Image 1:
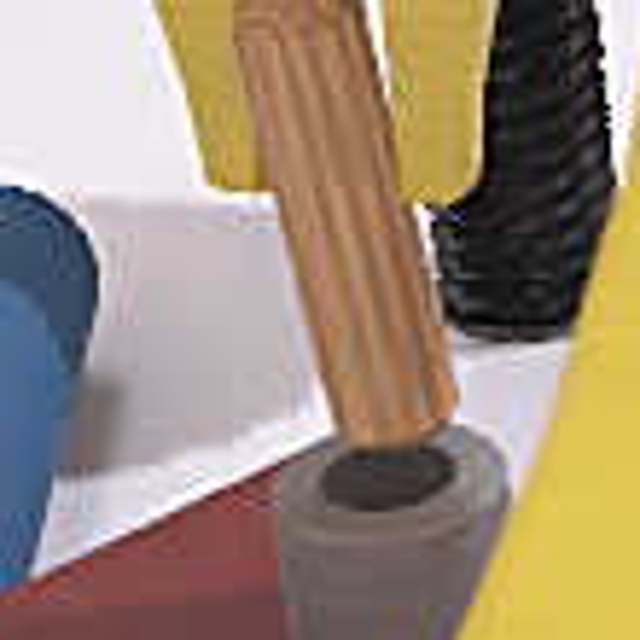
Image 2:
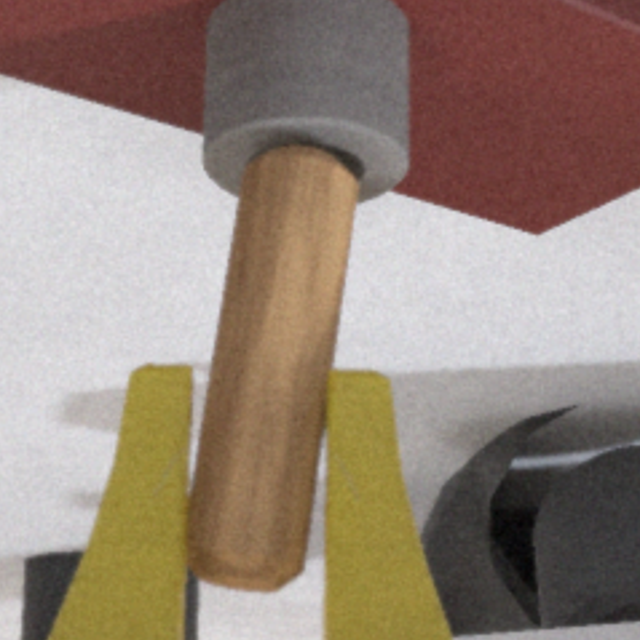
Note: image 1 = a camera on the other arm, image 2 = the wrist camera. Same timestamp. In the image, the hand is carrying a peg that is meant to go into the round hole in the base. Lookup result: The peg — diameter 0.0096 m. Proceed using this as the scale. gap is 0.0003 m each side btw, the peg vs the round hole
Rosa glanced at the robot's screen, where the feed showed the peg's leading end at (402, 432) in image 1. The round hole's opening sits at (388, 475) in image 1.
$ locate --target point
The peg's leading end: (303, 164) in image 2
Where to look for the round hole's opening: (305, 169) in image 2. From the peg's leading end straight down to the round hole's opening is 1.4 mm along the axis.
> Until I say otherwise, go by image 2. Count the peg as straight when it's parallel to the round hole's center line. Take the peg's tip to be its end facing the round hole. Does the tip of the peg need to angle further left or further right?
Further left
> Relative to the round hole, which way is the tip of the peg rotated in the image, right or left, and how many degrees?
Right, 7 degrees
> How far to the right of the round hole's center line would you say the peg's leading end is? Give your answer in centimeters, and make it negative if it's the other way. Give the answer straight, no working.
0.0
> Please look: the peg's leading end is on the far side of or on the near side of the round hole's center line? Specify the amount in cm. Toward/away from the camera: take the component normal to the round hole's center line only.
Near side, 0.4 cm
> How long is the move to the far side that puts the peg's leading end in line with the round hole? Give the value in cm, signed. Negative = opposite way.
0.4
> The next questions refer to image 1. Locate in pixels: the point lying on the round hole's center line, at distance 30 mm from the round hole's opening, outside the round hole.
(337, 105)
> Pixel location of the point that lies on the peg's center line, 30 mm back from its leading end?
(308, 61)
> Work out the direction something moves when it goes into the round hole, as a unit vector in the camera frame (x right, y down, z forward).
[0.05, 0.90, 0.44]
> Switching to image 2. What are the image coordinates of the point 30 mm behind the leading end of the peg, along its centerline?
(249, 517)
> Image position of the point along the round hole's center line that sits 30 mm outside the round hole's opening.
(298, 515)
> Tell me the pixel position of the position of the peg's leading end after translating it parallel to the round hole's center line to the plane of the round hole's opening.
(303, 148)
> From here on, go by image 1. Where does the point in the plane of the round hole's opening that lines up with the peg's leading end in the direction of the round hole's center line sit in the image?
(404, 448)
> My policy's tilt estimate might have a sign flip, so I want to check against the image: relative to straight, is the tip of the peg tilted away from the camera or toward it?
The tip is tilted toward the camera.
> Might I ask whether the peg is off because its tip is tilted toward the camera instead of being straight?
Yes
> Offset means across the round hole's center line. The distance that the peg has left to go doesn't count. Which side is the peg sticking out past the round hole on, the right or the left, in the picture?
right
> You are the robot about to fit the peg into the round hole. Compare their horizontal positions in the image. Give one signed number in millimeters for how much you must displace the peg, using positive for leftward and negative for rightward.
+1 mm
